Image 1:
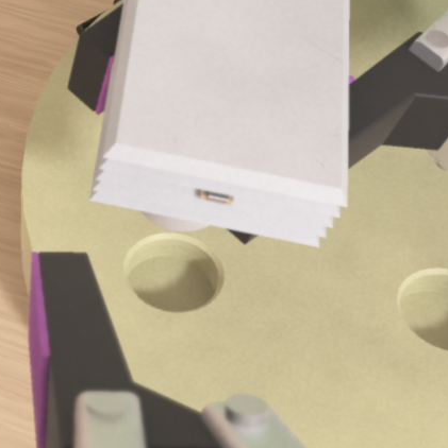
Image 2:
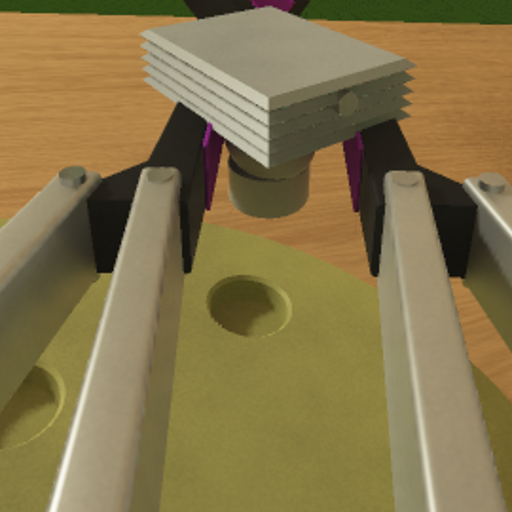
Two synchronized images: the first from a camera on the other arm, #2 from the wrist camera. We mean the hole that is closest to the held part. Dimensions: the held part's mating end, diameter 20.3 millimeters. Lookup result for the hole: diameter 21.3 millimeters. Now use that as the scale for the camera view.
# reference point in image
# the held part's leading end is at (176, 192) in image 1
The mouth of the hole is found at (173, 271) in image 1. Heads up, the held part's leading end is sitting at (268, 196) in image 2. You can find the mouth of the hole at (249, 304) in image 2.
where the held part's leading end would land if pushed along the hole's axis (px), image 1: (157, 282)
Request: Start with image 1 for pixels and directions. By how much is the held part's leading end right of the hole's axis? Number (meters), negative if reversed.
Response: -0.003
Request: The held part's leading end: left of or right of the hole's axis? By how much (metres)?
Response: left, 0.003 m
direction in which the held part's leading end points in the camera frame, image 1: [-0.08, 0.48, 0.87]
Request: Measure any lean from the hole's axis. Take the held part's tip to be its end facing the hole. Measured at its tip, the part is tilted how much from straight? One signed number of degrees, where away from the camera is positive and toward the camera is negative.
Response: +5°
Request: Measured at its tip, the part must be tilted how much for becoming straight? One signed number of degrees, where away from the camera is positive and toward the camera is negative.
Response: -5°
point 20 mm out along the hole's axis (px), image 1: (186, 215)
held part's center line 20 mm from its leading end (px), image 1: (203, 130)
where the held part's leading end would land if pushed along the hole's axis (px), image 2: (251, 291)
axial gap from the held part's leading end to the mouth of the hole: 0.031 m
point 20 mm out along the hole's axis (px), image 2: (260, 244)
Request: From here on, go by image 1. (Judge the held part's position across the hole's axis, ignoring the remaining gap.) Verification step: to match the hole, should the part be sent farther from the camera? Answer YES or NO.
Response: YES
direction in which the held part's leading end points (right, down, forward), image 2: [-0.01, 0.90, 0.43]
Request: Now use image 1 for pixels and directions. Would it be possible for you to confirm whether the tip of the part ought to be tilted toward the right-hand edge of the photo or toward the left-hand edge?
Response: It ought to be tilted toward the right-hand edge.
